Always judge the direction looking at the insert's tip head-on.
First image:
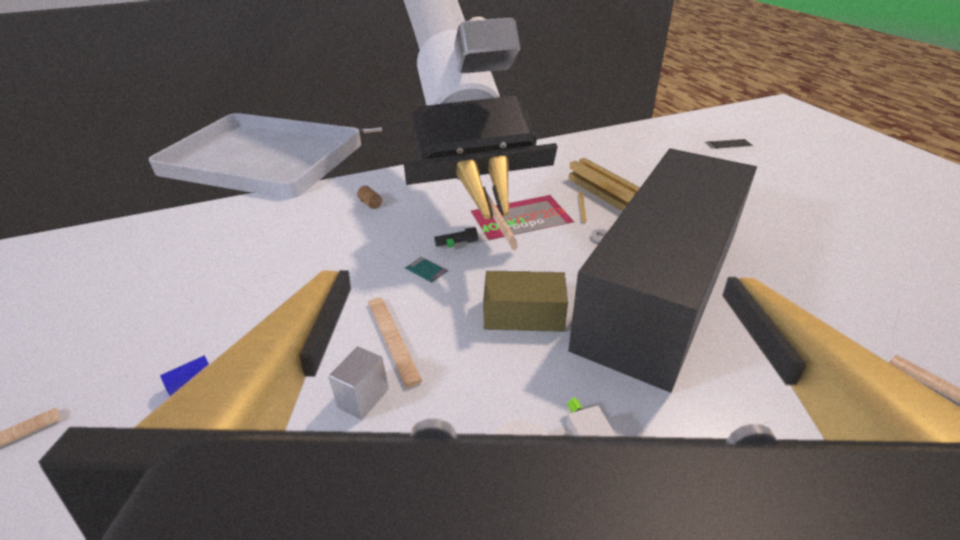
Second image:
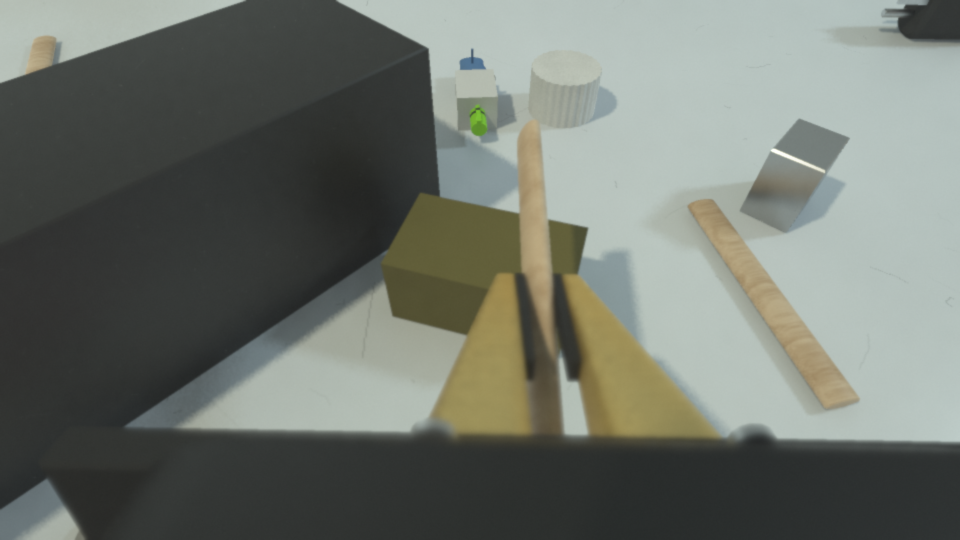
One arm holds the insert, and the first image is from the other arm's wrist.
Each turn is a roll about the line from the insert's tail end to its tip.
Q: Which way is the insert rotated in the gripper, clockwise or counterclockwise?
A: Counterclockwise
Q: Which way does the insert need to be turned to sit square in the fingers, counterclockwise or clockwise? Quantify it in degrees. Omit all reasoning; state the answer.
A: Clockwise, 12°
